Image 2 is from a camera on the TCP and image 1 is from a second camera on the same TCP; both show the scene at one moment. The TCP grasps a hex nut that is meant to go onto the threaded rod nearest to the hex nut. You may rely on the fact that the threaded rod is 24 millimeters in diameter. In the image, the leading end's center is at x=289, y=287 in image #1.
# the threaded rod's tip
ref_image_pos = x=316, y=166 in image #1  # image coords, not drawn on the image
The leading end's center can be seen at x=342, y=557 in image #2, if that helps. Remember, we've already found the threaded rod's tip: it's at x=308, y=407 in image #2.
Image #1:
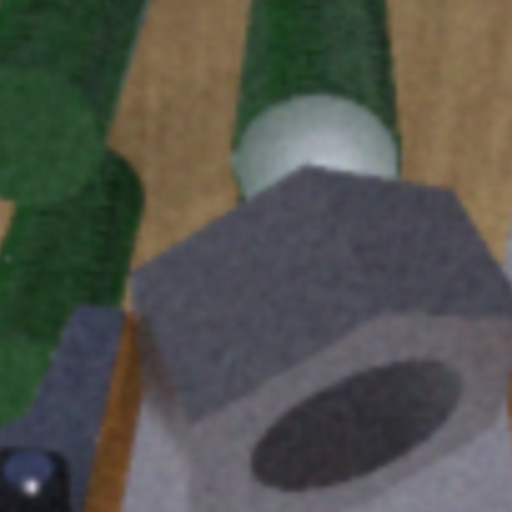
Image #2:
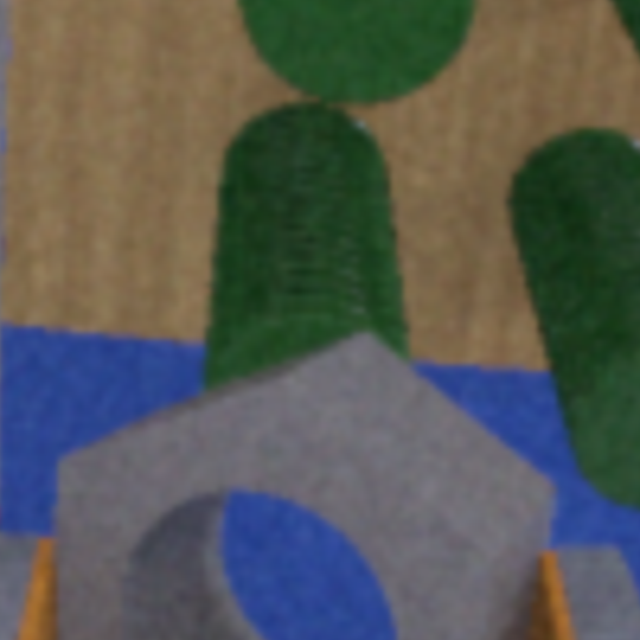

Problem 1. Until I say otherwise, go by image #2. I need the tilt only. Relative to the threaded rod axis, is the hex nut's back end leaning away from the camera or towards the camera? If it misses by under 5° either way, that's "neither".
Towards
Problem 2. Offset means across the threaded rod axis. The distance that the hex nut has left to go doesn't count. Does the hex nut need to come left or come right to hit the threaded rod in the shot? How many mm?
Left, 3 mm
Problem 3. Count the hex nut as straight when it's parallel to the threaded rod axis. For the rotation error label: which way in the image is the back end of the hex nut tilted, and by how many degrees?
Left, 22°
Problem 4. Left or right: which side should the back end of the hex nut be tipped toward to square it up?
Right
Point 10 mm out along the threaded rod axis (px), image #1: x=316, y=206
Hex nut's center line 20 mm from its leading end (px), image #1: x=357, y=426
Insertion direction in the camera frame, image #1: [0.02, -0.36, 0.93]
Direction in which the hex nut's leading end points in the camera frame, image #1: [-0.37, -0.59, 0.72]
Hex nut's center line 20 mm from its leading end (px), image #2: x=255, y=631
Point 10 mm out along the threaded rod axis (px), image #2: x=308, y=460
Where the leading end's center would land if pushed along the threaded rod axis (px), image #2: x=335, y=403
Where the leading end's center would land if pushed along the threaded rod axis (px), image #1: x=294, y=169
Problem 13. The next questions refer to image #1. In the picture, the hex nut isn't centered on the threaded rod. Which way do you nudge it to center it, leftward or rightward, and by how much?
Rightward, 3 mm
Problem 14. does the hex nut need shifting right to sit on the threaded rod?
yes
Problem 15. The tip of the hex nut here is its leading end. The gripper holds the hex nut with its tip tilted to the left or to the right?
The tip is tilted to the left.
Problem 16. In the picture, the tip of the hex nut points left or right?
left
